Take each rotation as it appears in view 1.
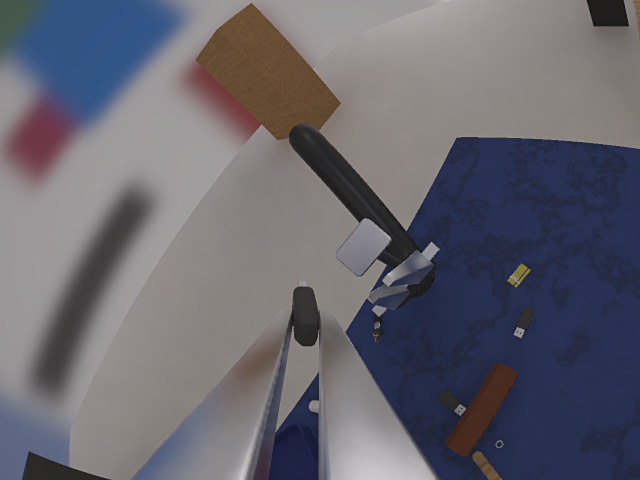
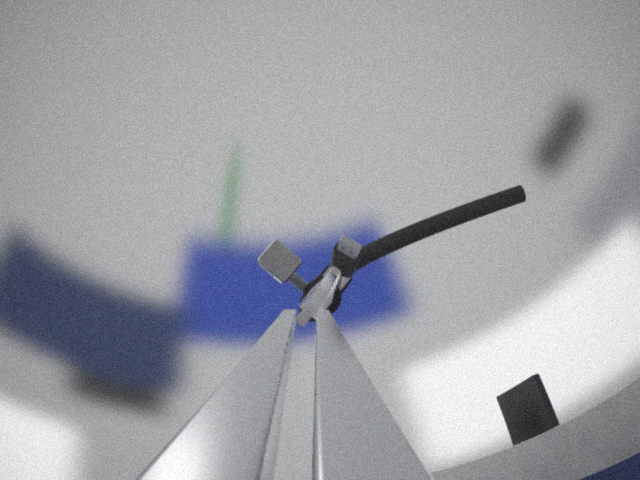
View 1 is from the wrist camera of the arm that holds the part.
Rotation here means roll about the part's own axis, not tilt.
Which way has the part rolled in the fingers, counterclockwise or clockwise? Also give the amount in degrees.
5° clockwise
